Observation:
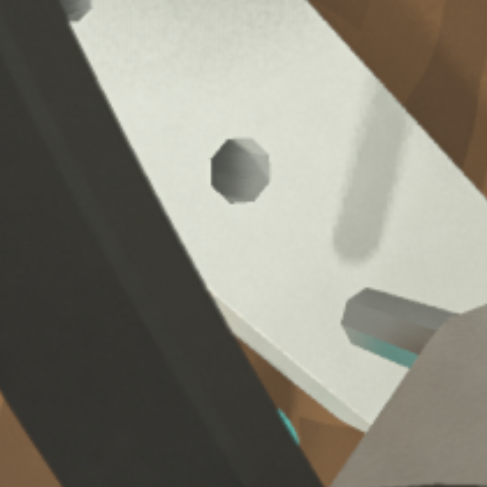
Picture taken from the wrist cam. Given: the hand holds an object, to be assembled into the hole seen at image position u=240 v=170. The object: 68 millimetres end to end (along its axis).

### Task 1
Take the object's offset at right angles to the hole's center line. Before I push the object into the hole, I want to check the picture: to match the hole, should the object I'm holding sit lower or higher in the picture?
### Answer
higher

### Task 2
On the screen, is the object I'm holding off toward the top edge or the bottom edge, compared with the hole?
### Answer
bottom

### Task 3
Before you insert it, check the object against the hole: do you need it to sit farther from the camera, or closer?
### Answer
Closer

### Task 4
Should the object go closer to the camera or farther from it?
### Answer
Closer

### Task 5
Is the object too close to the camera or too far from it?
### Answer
Too far

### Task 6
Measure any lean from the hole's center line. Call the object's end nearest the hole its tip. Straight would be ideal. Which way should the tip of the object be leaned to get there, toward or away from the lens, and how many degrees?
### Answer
Toward the lens, 6°

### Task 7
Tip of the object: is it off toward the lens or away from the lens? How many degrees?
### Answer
Away from the lens, 6°
